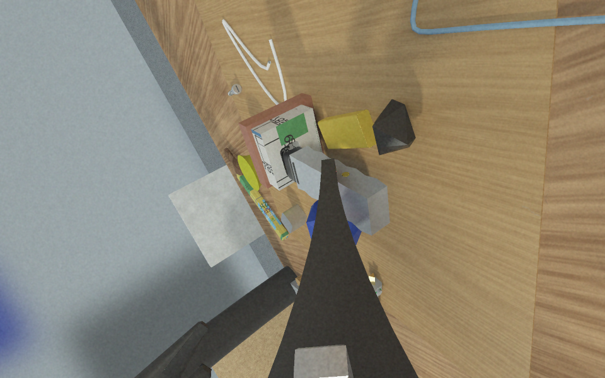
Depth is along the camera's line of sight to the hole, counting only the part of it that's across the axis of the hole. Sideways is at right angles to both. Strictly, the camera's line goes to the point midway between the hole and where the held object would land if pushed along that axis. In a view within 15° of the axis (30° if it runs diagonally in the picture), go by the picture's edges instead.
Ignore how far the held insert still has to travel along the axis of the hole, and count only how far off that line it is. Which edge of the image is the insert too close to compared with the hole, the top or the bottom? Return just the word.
bottom
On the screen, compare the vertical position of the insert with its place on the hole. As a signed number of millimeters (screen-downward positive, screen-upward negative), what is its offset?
+1.8 mm
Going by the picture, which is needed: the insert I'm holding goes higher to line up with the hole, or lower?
higher
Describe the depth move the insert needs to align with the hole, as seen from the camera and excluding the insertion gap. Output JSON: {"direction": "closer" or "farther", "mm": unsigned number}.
{"direction": "closer", "mm": 2.2}
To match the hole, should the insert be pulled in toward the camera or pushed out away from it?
Pulled in
